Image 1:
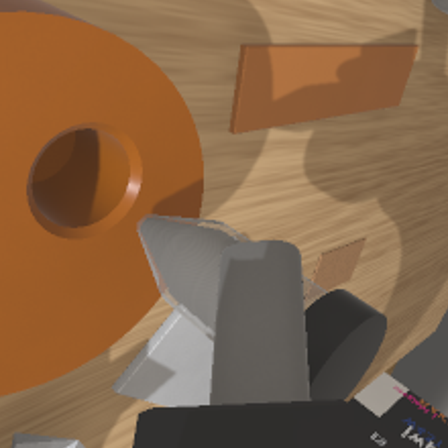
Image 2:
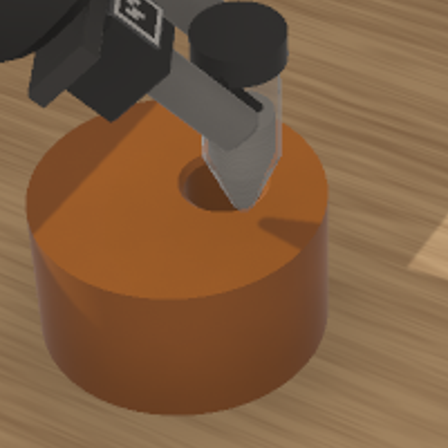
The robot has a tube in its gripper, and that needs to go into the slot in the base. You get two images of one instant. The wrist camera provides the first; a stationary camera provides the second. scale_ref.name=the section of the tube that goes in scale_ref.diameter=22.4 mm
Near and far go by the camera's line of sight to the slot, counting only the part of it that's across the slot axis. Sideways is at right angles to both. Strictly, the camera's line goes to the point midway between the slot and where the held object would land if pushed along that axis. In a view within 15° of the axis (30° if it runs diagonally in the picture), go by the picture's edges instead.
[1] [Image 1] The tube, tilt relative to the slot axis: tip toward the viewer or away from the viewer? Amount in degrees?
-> 0.1° toward

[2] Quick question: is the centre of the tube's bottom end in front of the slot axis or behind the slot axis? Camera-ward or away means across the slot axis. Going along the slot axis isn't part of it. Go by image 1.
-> Behind

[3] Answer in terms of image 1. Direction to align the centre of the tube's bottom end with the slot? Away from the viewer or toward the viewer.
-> Toward
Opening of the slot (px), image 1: x=89, y=184
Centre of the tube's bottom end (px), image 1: x=146, y=224
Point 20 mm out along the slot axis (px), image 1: x=142, y=225
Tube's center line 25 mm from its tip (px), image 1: x=212, y=275
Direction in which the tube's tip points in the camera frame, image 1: [-0.71, -0.51, 0.48]
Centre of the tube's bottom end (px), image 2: x=243, y=205
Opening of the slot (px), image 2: x=224, y=180
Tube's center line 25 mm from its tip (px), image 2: x=241, y=138
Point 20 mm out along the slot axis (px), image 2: x=221, y=128
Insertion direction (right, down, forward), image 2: [0.05, 0.66, 0.75]
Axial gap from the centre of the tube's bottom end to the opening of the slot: 4.4 mm
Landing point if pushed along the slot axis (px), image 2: x=244, y=216
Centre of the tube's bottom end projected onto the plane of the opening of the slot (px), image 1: x=136, y=216
